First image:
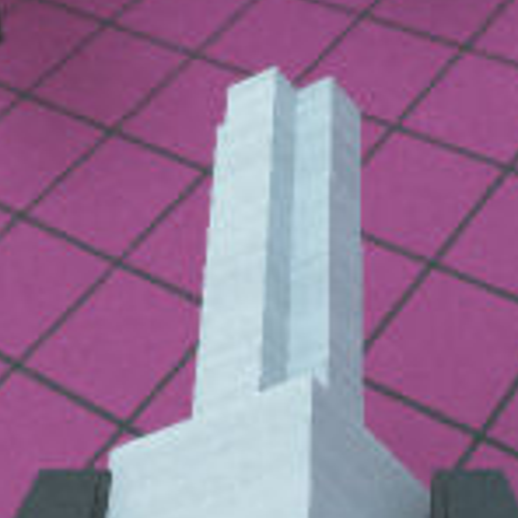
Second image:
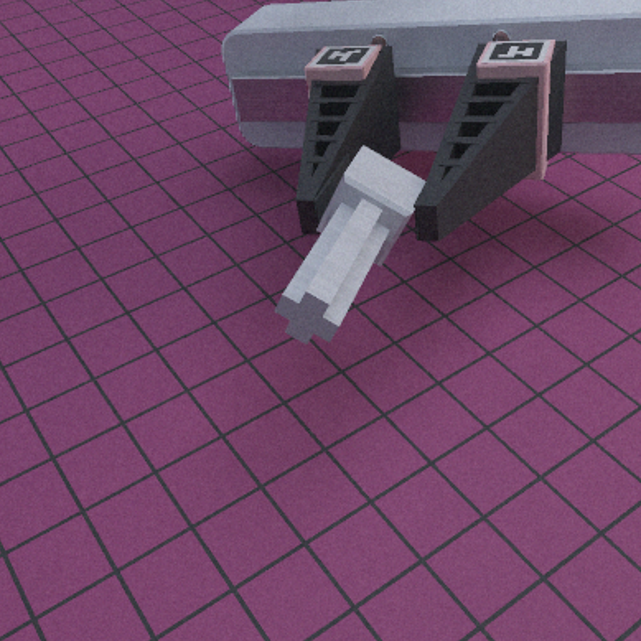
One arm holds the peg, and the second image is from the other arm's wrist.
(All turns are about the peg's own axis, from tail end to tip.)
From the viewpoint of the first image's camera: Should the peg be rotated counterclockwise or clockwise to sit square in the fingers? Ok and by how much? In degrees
31 deg clockwise
